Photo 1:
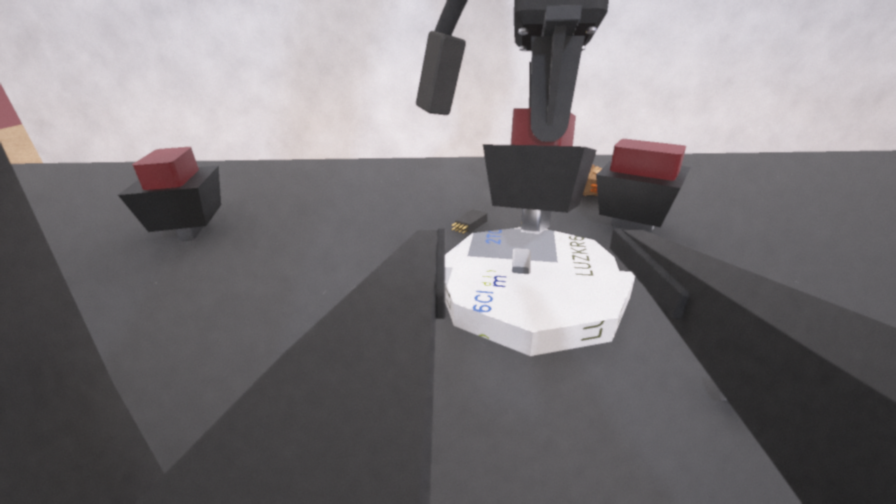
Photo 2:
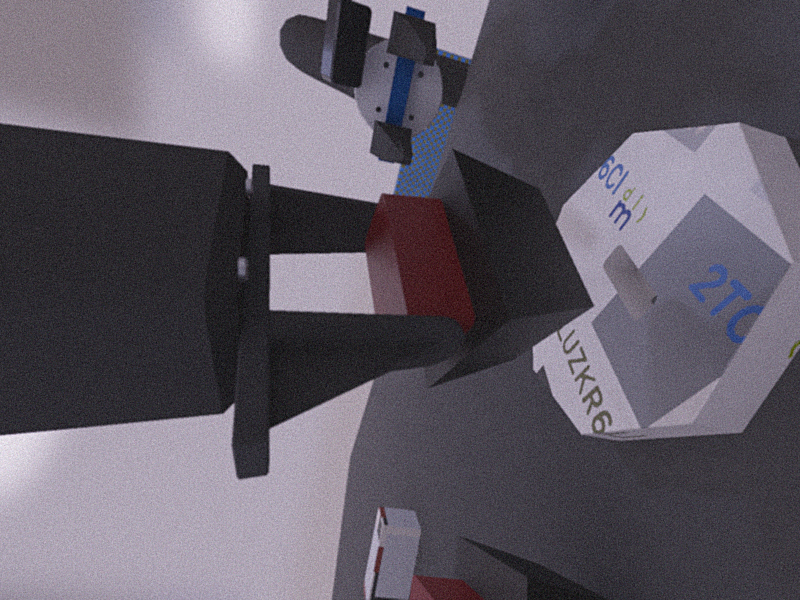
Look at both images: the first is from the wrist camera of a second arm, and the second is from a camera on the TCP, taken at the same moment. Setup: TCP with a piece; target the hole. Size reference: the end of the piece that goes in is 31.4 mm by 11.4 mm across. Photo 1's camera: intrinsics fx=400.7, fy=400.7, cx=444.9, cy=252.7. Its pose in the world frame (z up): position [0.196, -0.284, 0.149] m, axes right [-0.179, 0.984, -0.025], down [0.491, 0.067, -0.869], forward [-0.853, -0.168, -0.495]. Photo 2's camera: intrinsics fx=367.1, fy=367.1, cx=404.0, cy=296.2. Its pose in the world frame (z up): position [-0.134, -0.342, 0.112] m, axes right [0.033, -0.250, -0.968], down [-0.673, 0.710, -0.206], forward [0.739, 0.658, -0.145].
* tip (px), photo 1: x=535, y=228
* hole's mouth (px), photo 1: x=521, y=260
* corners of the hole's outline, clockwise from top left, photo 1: x=513, y=248, x=530, y=249, x=530, y=274, x=511, y=273
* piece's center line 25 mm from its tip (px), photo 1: x=539, y=187
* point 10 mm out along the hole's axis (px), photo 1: x=522, y=247
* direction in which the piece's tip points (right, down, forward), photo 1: [-0.04, 0.97, 0.24]
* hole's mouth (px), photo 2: x=626, y=280
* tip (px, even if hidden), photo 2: x=558, y=279
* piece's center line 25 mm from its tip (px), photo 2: x=500, y=278
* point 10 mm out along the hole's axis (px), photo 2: x=602, y=274
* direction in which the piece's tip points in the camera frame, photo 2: [0.94, 0.00, 0.34]
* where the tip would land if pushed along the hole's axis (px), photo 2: x=614, y=292
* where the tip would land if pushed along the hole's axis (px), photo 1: x=532, y=261
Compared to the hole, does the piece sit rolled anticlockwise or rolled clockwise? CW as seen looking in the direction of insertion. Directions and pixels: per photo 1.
clockwise
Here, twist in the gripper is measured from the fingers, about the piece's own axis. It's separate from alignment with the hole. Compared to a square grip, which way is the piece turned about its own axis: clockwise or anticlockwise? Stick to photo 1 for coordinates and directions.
clockwise
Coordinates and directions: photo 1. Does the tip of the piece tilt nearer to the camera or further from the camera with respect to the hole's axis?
nearer
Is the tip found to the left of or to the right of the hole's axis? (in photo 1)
right
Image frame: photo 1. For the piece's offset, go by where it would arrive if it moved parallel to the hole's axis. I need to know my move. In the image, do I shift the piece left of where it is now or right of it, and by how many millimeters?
Left of it, 6.9 mm
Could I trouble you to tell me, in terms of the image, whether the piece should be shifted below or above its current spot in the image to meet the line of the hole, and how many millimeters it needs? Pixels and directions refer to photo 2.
Above, 5.5 mm
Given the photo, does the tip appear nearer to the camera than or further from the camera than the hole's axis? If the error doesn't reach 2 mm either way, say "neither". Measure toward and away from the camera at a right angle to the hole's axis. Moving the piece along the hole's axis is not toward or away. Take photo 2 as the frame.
further
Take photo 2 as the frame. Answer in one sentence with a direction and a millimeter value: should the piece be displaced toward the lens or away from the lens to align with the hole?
It should be displaced 4.1 mm toward the lens.
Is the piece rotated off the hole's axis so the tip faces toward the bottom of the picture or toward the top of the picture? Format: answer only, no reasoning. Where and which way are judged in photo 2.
up
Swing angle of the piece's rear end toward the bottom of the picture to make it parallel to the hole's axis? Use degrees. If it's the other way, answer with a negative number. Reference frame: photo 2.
-9
